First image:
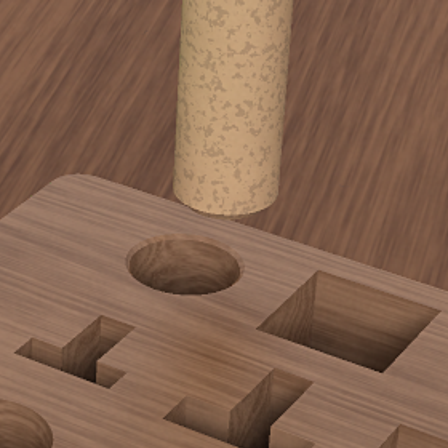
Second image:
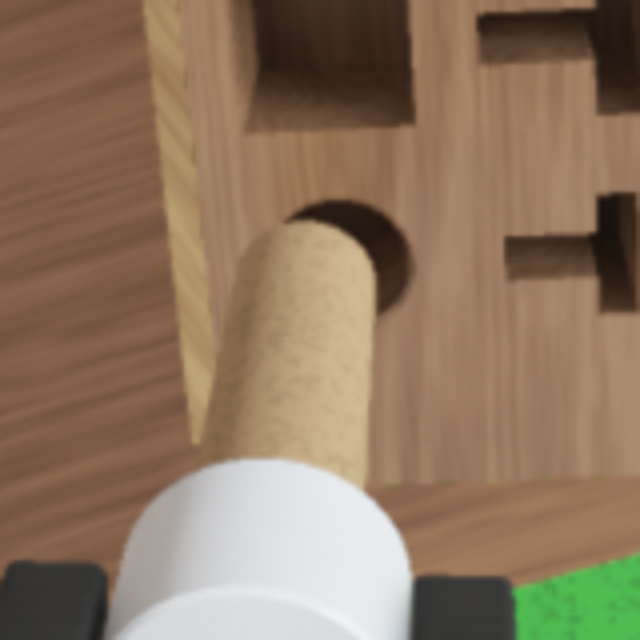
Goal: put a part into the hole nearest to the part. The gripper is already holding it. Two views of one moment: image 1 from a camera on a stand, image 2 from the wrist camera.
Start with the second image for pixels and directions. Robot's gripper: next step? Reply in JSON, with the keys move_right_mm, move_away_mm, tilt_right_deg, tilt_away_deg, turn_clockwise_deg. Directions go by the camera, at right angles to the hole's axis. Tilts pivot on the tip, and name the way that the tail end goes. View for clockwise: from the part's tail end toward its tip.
{"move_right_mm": 4.0, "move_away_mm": 4.0, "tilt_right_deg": 0, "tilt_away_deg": -1, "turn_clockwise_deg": 0}
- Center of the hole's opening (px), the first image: [184, 263]
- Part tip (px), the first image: [224, 200]
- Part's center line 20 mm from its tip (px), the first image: [232, 87]
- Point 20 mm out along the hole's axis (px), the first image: [192, 155]
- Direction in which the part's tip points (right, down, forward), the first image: [-0.01, 0.84, 0.55]
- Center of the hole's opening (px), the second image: [339, 266]
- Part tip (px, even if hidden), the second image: [305, 277]
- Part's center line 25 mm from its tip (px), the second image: [291, 387]
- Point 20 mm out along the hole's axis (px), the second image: [332, 343]
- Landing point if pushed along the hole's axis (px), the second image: [311, 234]
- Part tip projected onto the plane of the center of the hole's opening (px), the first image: [219, 263]

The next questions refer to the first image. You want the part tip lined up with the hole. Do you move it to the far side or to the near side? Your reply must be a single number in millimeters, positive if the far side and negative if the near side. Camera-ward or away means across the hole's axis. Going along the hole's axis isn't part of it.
-0.8

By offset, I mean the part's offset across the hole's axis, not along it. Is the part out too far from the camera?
Yes
